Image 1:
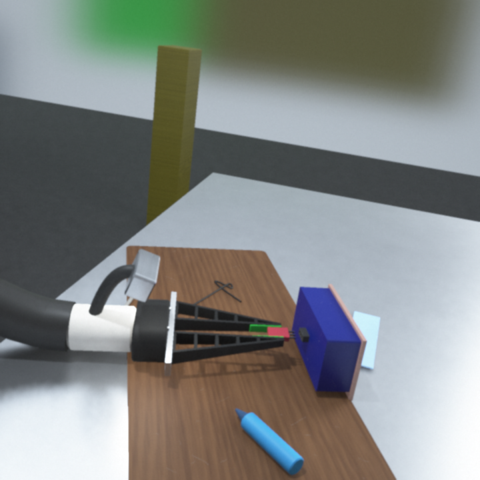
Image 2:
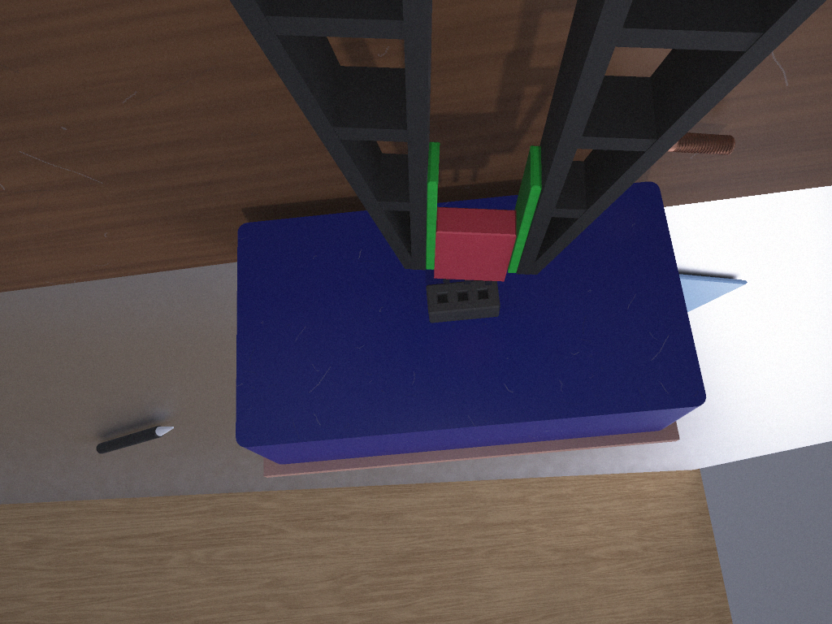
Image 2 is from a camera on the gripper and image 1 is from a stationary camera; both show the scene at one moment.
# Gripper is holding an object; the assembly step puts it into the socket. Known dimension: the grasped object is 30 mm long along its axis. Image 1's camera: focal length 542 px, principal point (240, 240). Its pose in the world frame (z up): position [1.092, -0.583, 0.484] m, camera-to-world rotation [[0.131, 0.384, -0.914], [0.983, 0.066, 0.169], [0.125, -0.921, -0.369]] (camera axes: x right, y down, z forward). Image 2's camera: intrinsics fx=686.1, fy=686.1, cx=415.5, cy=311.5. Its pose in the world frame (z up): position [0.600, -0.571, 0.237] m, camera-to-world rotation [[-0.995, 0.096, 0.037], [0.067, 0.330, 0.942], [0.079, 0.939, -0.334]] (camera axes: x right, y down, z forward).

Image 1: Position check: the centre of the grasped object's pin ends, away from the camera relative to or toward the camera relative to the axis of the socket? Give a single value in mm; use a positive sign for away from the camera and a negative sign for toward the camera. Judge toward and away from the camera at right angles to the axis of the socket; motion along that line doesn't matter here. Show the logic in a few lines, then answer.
Image 1: tip at (294, 334), socket at (300, 334)
Image 2: tip at (467, 281), socket at (462, 295)
Let g be the gap along the axis, d the offset away from image 1's camera, and s the offset downward in image 1
s ≈ 0.4 mm
In image 1 it looks 6.4 mm out along the axis: 0.96 g + 0.28 d = 6.4
In image 2 it looks 1.1 mm across the axis (right is positive): 0.8 d - 0.6 s = 1.1
Solving: g = 6.2 mm, d = 1.7 mm
Answer: 1.7
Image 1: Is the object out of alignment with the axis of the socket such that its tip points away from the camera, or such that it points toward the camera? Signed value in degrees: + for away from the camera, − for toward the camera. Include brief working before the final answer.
If it were straight, the object would be seen about 74° from end-on
It's seen about 78° from end-on
Its tail end leans 78 - 74 = 4° away from the camera, so its tip points toward the camera
Answer: -4
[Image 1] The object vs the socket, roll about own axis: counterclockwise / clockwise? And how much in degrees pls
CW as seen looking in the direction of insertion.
Clockwise, 7°
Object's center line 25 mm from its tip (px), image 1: (272, 334)
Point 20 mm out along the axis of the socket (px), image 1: (283, 334)
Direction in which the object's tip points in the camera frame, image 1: [0.99, 0.05, 0.10]
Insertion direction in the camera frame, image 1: [0.98, 0.07, 0.17]
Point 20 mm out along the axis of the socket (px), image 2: (462, 264)
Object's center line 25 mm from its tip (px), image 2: (474, 232)
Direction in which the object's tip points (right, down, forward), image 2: [0.01, 0.37, 0.93]
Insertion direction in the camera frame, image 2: [0.07, 0.33, 0.94]
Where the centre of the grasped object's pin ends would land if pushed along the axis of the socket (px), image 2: (467, 290)
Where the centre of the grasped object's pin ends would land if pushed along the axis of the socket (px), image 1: (300, 335)
